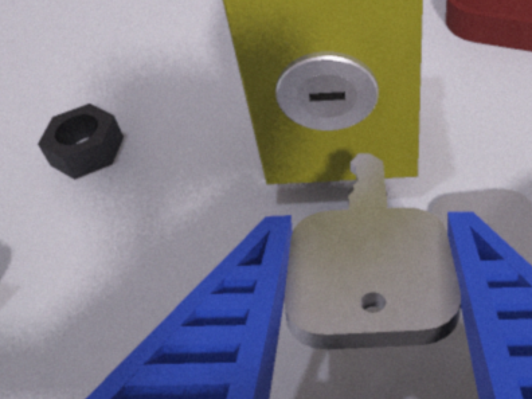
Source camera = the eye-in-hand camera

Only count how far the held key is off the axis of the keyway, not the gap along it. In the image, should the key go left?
Yes
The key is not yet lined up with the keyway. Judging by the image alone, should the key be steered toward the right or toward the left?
Toward the left
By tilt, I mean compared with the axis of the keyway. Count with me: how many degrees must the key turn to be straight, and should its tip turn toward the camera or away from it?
15 degrees, toward the camera.
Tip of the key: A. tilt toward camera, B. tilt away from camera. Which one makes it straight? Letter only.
A
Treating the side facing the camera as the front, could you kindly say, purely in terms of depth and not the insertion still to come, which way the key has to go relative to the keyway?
Toward the front
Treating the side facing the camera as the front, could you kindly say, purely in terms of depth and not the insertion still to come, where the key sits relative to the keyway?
Behind it
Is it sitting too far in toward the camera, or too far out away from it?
Too far out away from it
